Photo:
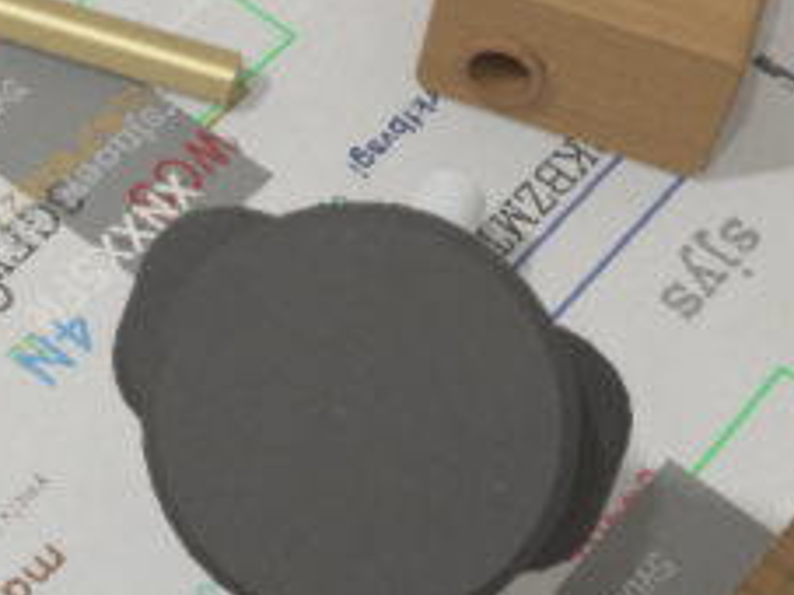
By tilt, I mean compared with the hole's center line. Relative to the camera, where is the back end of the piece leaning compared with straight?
Toward the camera
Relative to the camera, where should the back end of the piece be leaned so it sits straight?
Away from the camera
